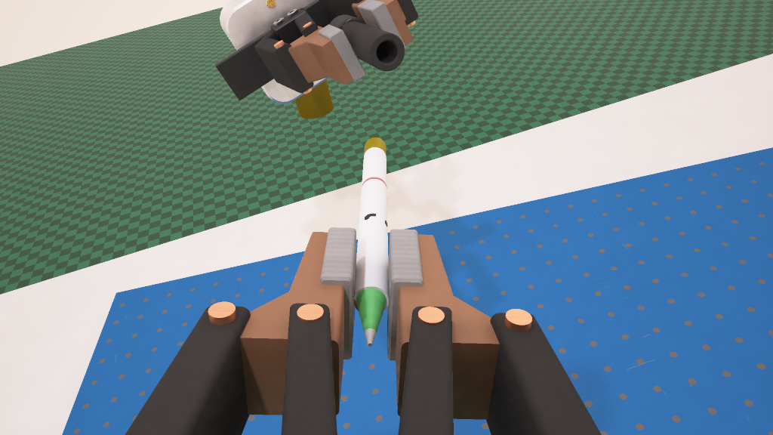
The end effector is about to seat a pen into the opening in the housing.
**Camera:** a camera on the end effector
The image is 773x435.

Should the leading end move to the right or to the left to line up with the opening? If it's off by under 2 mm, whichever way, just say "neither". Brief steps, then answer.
Leading end at (375, 146), opening at (387, 52)
Gap along the axis ≈ 17.1 mm
Pushed straight in, it lands at (361, 133)
Its miss has a component of 26.5 px to the left
Scale that way ≈ 2.56 px/mm
Offset = 26.5 / 2.56 = 10.4 mm
Final answer: Right
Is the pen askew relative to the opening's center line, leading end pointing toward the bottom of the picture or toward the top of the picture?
Up
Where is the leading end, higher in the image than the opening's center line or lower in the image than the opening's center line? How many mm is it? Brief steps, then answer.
Leading end at (375, 146), opening at (387, 52)
Gap along the axis ≈ 17.1 mm
Pushed straight in, it lands at (361, 133)
Its miss has a component of 79.5 px toward the bottom of the picture
Scale that way ≈ 2.68 px/mm
Offset = 79.5 / 2.68 = 29.7 mm
Final answer: 29.7 mm lower
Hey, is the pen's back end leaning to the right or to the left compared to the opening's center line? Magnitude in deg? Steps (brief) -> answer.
Leading end at (375, 146)
50 mm back along its center line: (373, 210)
If it were straight, that would be at (430, 196)
The difference has a component of 53.5 px to the left
At about 3.39 px/mm, that's 53.5 / 3.39 = 15.8 mm
Its back end leans asin(15.8 / 50) = 18° that way, so its leading end points to the right
Final answer: 18° left
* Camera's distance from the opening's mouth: 21.9 cm
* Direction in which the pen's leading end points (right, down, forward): [0.00, -0.47, 0.88]
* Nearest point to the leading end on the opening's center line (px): (404, 59)
